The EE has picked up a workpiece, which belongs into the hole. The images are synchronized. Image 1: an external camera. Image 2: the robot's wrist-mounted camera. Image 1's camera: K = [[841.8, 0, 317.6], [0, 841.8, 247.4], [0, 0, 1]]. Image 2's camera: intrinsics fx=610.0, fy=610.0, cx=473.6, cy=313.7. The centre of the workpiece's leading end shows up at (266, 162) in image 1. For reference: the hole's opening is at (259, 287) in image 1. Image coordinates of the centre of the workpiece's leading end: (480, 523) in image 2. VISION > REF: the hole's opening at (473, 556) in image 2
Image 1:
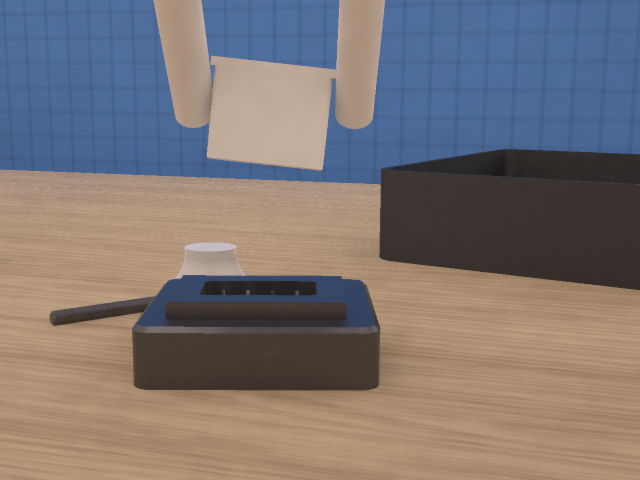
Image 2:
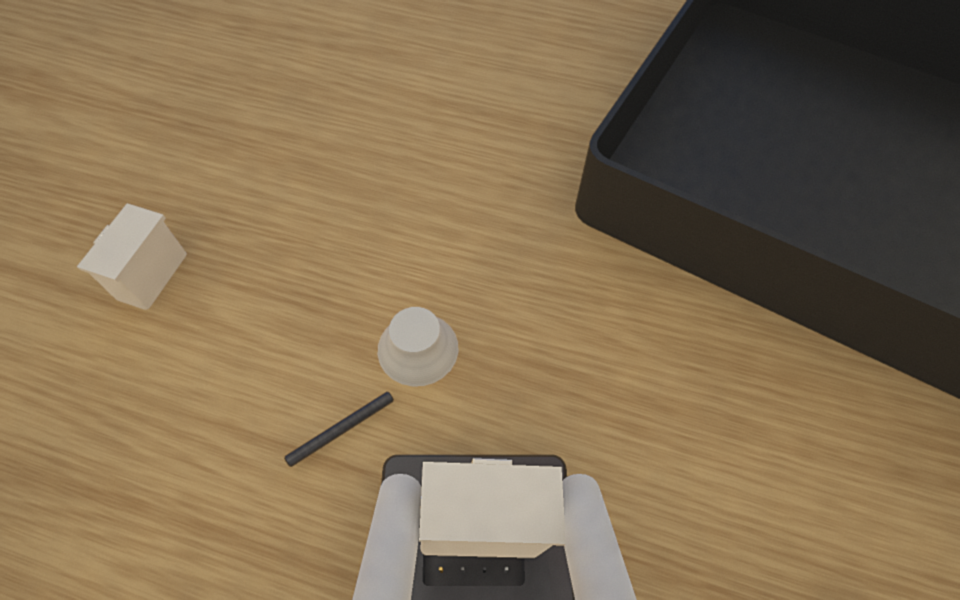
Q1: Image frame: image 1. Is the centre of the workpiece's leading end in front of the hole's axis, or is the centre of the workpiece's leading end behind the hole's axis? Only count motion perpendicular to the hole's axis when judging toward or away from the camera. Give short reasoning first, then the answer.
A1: Leading end at (266, 162), hole at (259, 287)
Gap along the axis ≈ 29.9 mm
Pushed straight in, it lands at (266, 284)
Its miss has a component of 3.2 px away from the viewer
Scale that way ≈ 0.92 px/mm
Offset = 3.2 / 0.92 = 3.5 mm
Final answer: behind
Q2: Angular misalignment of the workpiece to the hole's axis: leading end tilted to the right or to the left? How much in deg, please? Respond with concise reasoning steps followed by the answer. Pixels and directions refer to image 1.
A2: Leading end at (266, 162)
20 mm back along its center line: (274, 77)
If it were straight, that would be at (265, 76)
The difference has a component of 8.7 px to the right
At about 4.27 px/mm, that's 8.7 / 4.27 = 2.0 mm
Its top leans asin(2.0 / 20) = 6° that way, so its leading end points to the left
Final answer: 6 degrees left
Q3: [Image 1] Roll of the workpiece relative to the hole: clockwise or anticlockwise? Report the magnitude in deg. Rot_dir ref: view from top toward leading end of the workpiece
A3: 1 degree clockwise
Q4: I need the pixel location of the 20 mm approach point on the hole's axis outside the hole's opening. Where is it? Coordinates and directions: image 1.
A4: (259, 205)
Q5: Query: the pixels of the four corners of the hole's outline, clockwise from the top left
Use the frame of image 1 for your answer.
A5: (206, 280), (316, 281), (316, 295), (198, 294)
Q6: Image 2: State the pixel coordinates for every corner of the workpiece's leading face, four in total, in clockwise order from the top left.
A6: (423, 489), (536, 493), (539, 557), (420, 554)
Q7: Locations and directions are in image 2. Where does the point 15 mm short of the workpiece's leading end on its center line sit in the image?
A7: (488, 510)
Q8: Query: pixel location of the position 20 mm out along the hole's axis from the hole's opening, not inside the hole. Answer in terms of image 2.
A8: (473, 545)
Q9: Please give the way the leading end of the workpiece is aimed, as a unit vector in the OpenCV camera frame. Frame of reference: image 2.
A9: [-0.10, 0.48, 0.87]
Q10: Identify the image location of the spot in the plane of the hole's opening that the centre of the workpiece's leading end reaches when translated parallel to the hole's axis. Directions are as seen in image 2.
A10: (479, 542)
